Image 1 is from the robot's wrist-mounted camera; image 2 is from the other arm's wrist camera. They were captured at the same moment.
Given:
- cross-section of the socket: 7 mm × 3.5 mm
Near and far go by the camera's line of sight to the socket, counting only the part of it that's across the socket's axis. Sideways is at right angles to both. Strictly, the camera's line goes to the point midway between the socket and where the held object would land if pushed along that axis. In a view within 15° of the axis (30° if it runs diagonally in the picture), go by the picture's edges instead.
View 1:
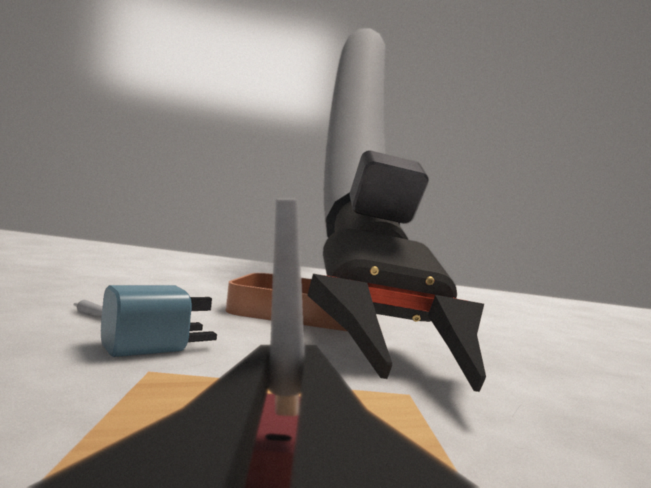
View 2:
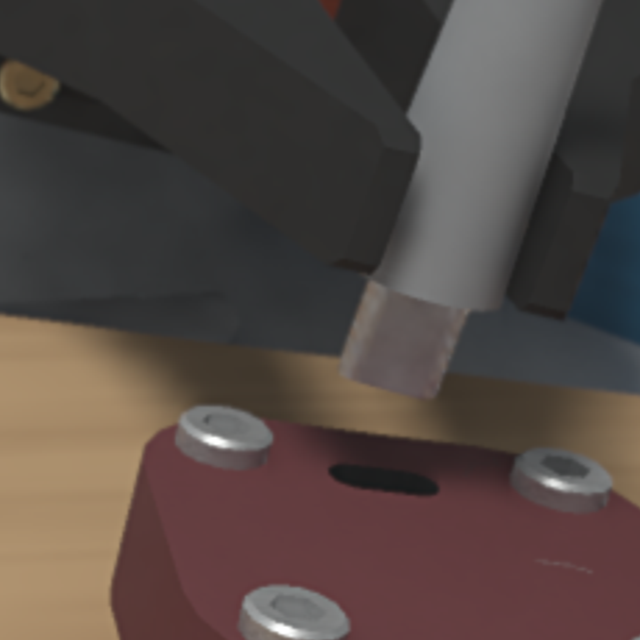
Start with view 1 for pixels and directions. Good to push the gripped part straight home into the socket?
Not yet. Swing the gripped part's rear end 6° right and 5° away from the camera, pivoting on its tip. Twist it 7° counterclockwise, as seen from its rear end. Move the gripped part 1.5 mm left. Then slide it straight in.
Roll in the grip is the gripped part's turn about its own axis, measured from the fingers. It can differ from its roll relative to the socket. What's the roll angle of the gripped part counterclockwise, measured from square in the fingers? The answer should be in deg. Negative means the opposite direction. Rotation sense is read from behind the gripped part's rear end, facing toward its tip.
-5
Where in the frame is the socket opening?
(278, 437)
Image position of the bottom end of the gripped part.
(287, 413)
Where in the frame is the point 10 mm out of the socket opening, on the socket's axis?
(282, 399)
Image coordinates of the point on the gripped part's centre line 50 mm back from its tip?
(287, 219)
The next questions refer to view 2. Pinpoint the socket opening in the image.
(383, 480)
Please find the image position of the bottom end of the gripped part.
(385, 384)
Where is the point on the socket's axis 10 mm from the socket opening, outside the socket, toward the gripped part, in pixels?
(424, 337)
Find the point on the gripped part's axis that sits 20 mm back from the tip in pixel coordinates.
(499, 78)
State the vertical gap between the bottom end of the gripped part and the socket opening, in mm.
6.5 mm
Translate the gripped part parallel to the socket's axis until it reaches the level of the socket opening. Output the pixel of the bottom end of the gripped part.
(359, 476)
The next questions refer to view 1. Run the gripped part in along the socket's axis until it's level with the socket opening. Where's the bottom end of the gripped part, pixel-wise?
(284, 437)
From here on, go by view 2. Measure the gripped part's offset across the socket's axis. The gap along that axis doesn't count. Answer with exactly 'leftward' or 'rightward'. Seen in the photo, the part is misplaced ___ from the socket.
leftward
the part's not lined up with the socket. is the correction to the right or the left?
to the right
